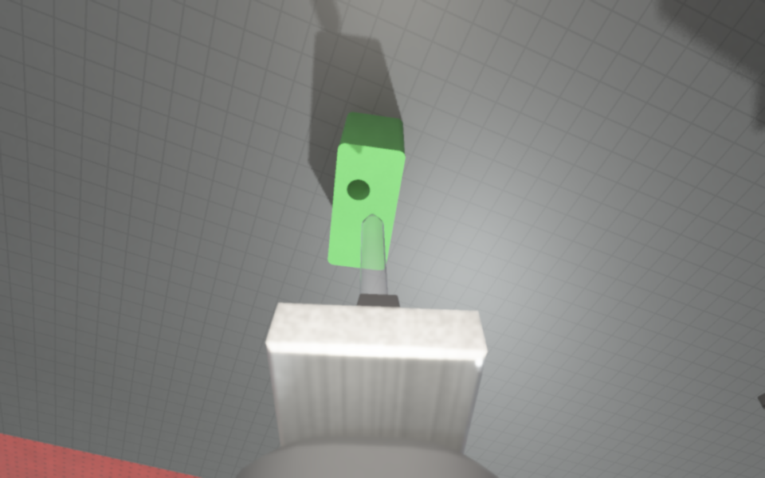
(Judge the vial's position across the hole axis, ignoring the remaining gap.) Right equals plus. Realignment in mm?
-6.9 mm
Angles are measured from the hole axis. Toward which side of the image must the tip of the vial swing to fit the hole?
Right
